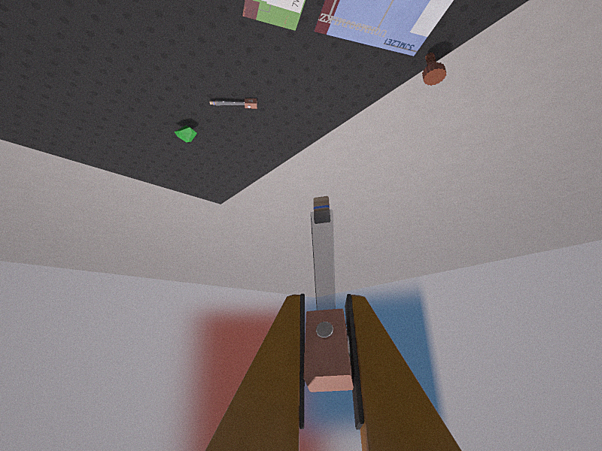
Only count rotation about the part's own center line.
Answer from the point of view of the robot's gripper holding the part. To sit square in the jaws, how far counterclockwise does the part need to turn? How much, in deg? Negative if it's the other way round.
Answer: -10.4
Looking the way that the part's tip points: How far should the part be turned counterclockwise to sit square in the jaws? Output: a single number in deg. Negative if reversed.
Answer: -10.4
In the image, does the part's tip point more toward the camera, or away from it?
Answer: Away
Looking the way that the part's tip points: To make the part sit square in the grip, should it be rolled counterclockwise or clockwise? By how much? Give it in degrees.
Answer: Clockwise, 10.4°
